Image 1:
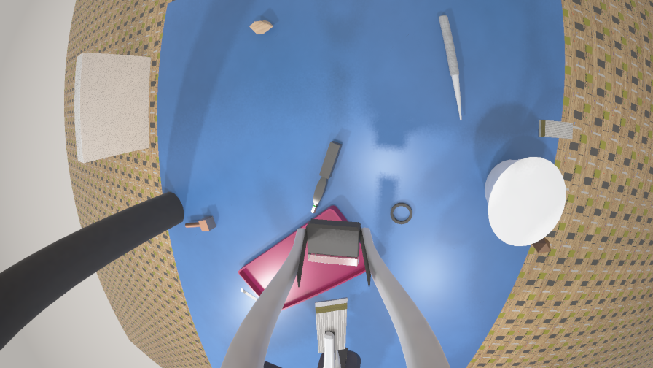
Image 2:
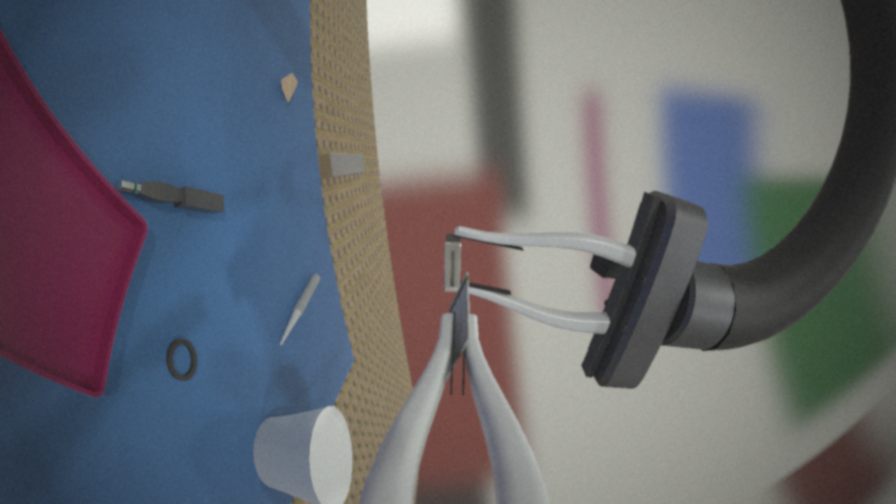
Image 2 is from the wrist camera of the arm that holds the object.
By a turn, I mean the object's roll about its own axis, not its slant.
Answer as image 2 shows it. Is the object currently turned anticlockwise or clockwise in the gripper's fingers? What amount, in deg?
23 degrees clockwise
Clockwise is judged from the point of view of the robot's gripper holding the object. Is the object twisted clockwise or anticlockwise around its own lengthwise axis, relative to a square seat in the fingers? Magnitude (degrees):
23 degrees clockwise
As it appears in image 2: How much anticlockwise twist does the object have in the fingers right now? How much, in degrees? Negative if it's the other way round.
-23
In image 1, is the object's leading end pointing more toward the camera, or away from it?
toward
